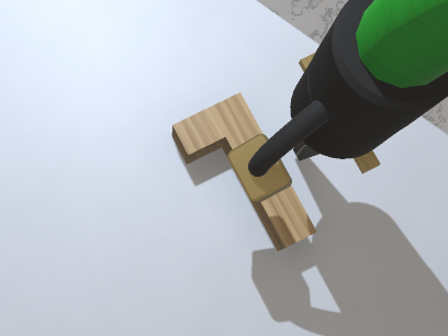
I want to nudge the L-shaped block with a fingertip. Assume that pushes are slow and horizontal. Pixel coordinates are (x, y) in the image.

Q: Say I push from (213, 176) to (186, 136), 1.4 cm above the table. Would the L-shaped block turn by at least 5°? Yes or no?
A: Yes
